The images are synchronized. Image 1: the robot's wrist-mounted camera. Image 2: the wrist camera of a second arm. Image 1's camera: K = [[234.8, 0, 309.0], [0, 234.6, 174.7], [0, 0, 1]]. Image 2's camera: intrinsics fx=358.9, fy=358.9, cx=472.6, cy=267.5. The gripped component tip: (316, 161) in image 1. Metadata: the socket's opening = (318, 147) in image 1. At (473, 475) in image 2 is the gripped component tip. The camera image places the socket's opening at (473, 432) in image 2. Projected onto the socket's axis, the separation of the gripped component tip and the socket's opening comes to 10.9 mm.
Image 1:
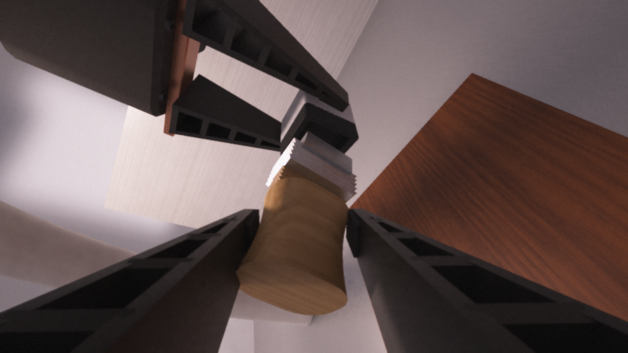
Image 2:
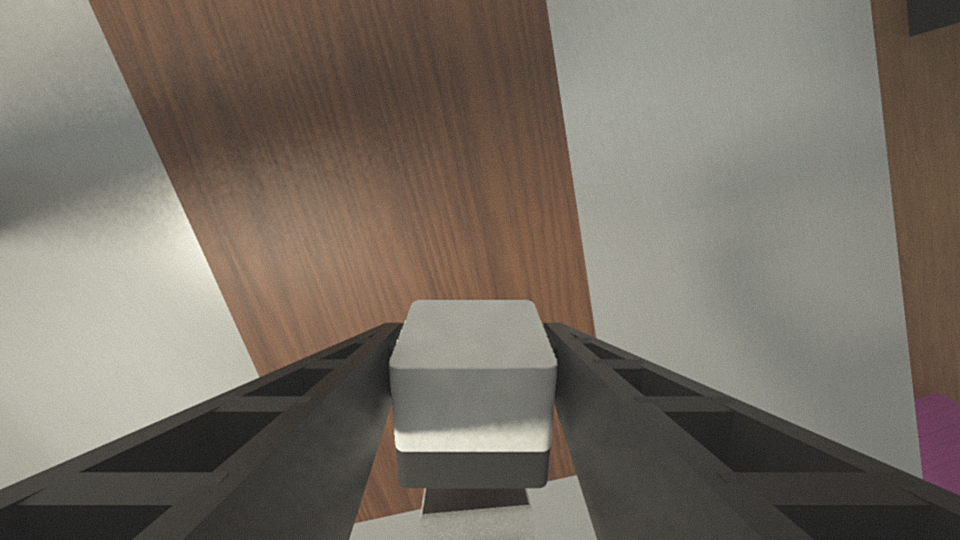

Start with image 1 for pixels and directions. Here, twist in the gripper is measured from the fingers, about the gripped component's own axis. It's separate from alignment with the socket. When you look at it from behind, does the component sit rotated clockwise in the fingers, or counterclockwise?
clockwise
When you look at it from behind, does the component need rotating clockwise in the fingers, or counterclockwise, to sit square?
counterclockwise
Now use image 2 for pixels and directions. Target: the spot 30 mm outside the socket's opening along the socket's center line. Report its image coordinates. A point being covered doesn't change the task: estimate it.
(473, 523)
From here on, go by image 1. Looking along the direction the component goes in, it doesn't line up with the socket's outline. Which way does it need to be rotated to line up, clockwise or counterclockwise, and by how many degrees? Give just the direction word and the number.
counterclockwise 2
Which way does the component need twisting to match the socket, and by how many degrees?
Counterclockwise, 2°
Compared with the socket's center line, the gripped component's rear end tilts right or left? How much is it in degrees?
left, 10°
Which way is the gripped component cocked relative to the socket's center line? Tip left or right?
right
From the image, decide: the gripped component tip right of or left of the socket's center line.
left
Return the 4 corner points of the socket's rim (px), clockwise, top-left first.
(309, 120), (352, 139), (326, 168), (286, 154)
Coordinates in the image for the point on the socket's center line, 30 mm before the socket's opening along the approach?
(323, 195)
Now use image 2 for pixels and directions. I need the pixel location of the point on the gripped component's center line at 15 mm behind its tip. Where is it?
(478, 533)
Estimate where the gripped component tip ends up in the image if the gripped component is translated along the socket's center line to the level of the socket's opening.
(474, 440)
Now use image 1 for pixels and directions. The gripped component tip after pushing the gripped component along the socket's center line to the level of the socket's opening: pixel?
(314, 145)
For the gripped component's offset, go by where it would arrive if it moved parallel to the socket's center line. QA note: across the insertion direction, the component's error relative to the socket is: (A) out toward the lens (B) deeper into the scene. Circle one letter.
A
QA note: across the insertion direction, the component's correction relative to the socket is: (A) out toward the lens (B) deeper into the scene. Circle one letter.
B
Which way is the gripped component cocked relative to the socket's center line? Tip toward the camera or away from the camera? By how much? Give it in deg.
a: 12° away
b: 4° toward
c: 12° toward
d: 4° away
a
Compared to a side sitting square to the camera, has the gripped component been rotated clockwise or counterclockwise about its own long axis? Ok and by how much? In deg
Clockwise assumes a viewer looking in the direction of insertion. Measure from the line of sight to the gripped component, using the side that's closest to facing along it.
clockwise, 24°
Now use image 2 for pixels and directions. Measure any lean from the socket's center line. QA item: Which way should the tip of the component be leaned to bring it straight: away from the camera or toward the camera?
The tip should be leaned 15° toward the camera.
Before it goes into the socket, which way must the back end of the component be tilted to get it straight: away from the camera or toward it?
The back end must be tilted 15° away from the camera.
